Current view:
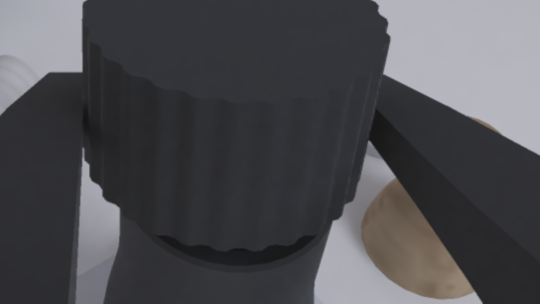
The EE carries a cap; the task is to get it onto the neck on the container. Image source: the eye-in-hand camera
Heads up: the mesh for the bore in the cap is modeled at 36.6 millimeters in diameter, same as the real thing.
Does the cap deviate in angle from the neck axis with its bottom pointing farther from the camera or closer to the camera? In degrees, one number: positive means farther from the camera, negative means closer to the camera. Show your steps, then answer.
Bottom at [219, 147]
20 mm back along its center line: [229, 39]
If it were straight, that would be at [231, 54]
The difference has a component of 16.0 px farther from the camera
At about 4.76 px/mm, that's 16.0 / 4.76 = 3.4 mm
Its upper end leans asin(3.4 / 20) = 10° that way, so its bottom points closer to the camera
Answer: -10
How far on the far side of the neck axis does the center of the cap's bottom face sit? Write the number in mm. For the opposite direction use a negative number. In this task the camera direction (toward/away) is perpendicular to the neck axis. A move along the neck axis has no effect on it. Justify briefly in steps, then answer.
Bottom at [219, 147], neck at [227, 173]
Gap along the axis ≈ 6.9 mm
Pushed straight on, it lands at [215, 175]
Its miss has a component of 4.1 px closer to the camera
Scale that way ≈ 4.89 px/mm
Offset = 4.1 / 4.89 = 0.8 mm
Answer: -0.8
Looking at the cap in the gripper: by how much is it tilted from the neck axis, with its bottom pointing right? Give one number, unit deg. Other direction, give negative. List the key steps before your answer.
Bottom at [219, 147]
20 mm back along its center line: [229, 39]
If it were straight, that would be at [231, 54]
The difference has a component of 4.0 px left
At about 7.18 px/mm, that's 4.0 / 7.18 = 0.6 mm
Its upper end leans asin(0.6 / 20) = 2° that way, so its bottom points right
Answer: 2
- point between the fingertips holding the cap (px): [212, 84]
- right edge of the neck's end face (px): [333, 191]
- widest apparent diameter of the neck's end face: 211 px
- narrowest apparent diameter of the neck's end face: 164 px
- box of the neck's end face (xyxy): [124, 98, 333, 265]
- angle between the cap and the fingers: 74°
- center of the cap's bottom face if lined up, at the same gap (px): [231, 145]
